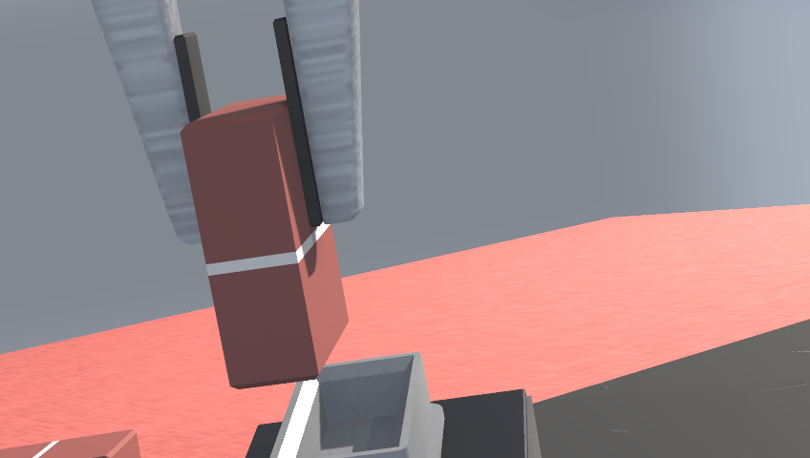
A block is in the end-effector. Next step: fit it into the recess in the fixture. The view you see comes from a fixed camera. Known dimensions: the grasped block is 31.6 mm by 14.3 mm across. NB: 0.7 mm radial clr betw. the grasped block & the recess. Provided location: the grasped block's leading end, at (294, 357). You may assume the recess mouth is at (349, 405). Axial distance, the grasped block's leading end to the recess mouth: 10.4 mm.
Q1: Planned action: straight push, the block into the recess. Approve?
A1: Not yet. Tilt the block's tail end 6° toward the viewer, pivoting on its leading end. Shift the block 7 mm to the right. Then guide it straight in.

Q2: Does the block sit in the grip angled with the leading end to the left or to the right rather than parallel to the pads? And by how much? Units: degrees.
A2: 0°
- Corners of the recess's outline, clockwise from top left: (317, 372), (402, 360), (387, 442), (290, 455)
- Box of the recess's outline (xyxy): [290, 360, 402, 455]
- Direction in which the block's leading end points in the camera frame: [0.16, 0.97, 0.18]
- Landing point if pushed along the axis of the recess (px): (306, 413)
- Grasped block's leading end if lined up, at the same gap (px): (338, 348)
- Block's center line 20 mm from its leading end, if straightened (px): (269, 244)
